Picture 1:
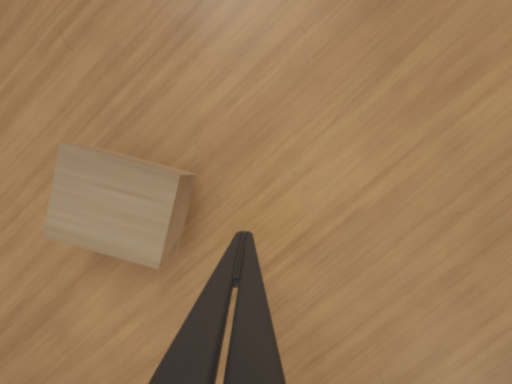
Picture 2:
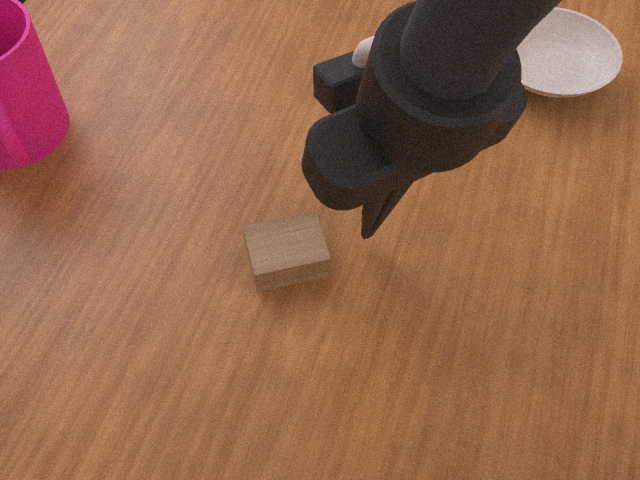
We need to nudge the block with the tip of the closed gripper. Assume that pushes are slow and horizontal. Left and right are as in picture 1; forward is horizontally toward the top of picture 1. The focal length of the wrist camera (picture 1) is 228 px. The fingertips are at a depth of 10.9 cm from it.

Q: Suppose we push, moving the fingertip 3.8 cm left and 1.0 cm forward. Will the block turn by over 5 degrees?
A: No.

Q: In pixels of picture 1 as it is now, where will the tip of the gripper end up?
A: (166, 213)

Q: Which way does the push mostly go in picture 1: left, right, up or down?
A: left

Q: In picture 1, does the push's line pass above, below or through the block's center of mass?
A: Through it
